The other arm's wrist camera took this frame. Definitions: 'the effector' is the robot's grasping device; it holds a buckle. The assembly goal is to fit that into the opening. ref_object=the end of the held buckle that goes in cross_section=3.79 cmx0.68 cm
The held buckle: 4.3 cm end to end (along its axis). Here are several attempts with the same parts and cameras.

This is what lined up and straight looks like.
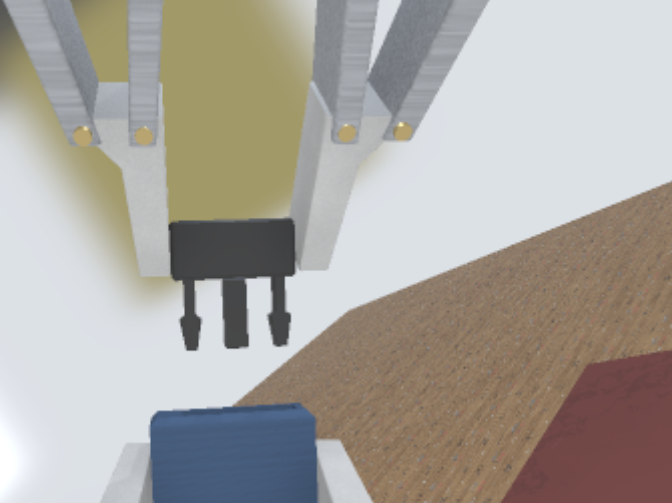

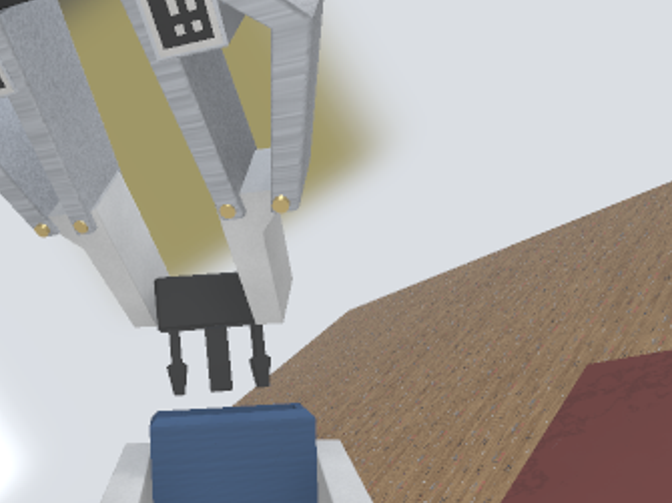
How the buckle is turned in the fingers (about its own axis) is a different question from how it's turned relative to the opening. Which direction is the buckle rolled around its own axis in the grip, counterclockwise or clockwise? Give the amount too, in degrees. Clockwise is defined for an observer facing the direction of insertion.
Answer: 28 degrees counterclockwise
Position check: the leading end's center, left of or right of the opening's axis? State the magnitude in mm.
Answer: 5.8 mm left
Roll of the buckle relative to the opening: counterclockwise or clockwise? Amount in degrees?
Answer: 2 degrees counterclockwise
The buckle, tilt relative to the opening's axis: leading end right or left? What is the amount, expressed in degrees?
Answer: 3 degrees right
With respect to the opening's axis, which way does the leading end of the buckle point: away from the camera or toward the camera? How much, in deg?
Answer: 9 degrees toward
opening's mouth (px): (238, 409)
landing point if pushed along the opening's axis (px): (222, 404)
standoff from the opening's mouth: 4.7 mm
